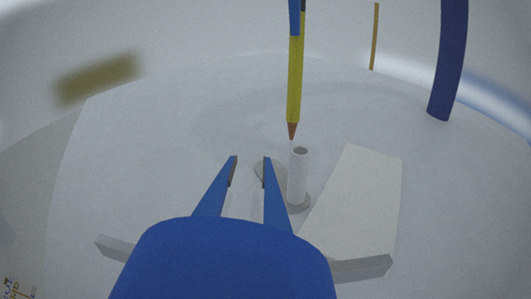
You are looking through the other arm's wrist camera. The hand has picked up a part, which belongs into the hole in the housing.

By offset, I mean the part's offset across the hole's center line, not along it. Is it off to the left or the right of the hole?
left
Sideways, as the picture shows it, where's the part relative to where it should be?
Too far left
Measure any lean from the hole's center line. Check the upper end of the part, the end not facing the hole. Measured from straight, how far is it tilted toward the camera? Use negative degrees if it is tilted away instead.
-6°
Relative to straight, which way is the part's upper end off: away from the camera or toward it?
Its upper end is off away from the camera.
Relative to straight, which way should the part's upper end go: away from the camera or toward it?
Its upper end should go toward the camera.
